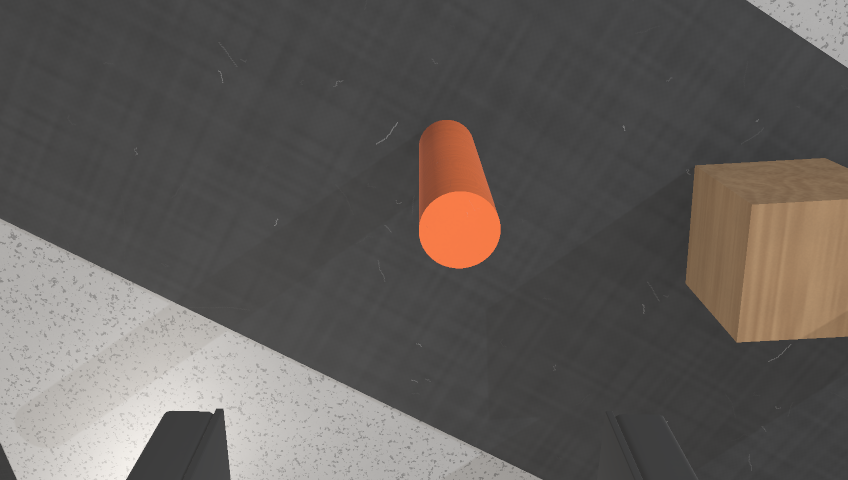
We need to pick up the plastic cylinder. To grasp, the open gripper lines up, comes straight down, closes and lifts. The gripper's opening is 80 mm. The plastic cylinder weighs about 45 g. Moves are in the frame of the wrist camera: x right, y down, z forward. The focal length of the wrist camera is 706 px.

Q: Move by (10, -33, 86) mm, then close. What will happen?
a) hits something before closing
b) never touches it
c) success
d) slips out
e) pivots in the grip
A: b

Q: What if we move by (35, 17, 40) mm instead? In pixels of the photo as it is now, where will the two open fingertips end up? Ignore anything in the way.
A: (398, 470) and (691, 472)

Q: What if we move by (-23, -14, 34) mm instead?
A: (177, 359) and (480, 362)

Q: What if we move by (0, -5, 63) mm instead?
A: (285, 372) and (548, 374)

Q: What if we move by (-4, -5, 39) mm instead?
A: (253, 390) and (548, 392)
